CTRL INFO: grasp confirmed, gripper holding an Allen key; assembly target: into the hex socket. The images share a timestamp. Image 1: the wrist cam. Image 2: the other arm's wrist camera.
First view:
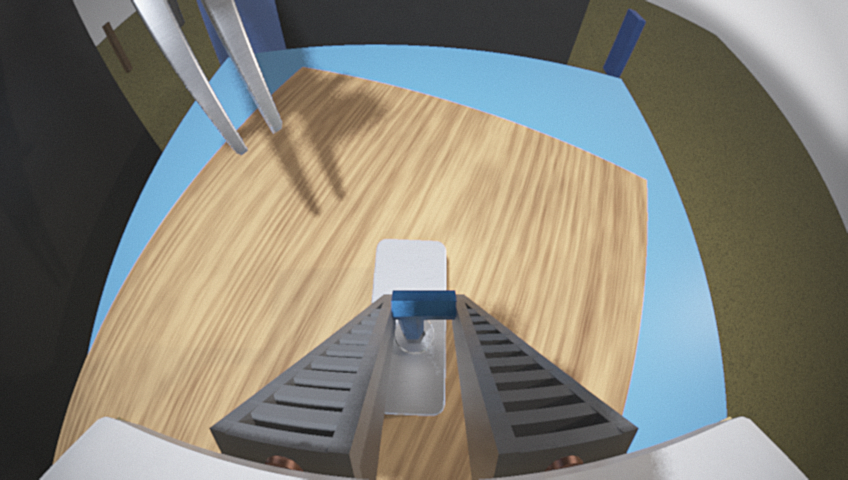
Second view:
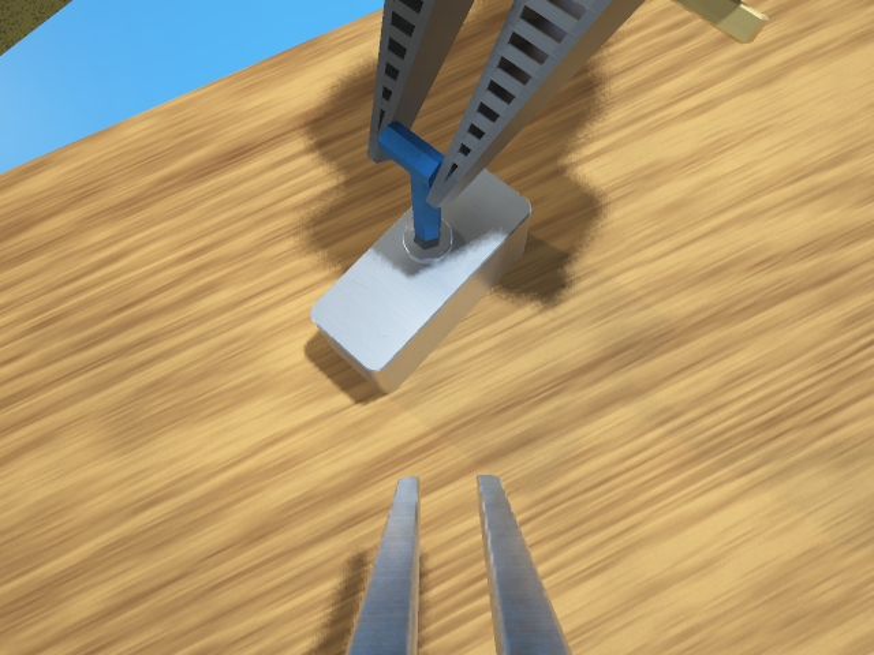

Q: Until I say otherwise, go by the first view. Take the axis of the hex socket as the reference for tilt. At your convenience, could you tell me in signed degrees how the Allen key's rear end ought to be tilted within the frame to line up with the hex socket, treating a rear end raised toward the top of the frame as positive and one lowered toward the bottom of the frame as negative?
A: +1.6°
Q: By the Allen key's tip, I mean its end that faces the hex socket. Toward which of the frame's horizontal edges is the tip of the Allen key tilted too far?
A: Toward the top edge
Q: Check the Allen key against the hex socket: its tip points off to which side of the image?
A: Right
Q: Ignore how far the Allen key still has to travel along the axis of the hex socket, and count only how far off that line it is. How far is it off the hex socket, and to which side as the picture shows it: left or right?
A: 0.7 mm to the left
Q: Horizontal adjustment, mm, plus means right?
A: 0.7 mm
